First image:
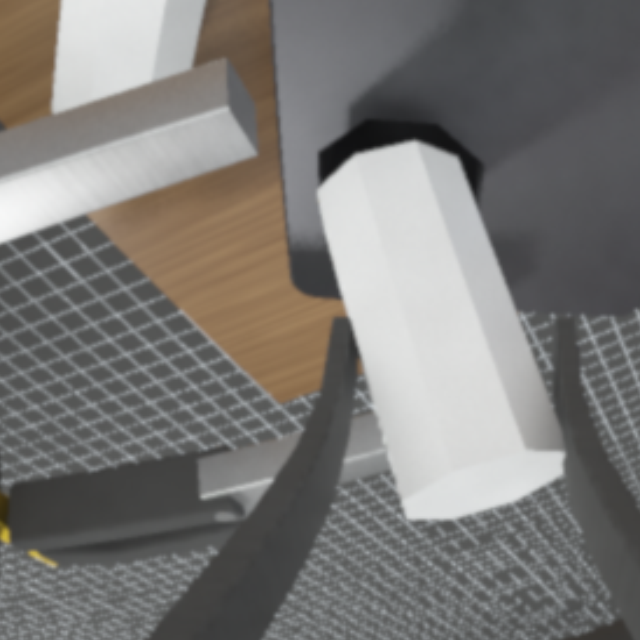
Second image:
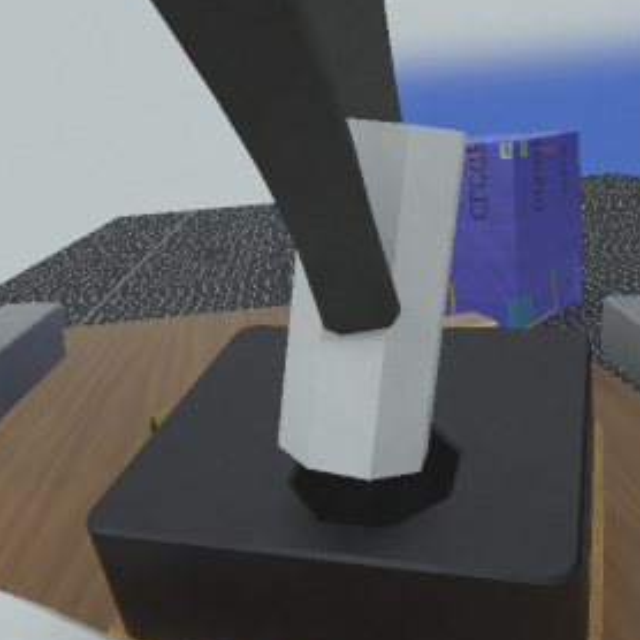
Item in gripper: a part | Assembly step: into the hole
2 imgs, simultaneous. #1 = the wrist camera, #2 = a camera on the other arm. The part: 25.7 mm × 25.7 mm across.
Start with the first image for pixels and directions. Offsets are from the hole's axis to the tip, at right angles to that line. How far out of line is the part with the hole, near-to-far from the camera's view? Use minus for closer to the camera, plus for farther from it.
-2.8 mm
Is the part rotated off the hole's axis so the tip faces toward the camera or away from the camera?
Toward
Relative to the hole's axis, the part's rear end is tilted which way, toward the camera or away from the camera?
Away
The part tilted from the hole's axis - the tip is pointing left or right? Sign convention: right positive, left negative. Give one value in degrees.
-20
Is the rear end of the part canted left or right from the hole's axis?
Right
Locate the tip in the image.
(389, 191)
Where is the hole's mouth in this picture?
(399, 183)
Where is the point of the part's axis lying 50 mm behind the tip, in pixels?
(471, 442)
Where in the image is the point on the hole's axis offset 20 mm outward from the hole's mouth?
(391, 263)
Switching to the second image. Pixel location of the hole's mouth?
(375, 465)
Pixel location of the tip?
(354, 447)
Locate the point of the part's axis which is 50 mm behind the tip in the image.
(384, 172)
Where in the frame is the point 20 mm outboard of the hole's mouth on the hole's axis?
(359, 374)
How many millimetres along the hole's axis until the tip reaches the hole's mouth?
5.2 mm
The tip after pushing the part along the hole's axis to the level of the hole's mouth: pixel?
(358, 470)
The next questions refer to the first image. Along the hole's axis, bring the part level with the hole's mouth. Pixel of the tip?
(391, 171)
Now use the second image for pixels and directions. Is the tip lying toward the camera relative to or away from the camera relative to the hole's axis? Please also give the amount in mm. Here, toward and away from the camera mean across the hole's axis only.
Toward, 0.4 mm
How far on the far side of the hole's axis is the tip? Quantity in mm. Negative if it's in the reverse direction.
-0.4
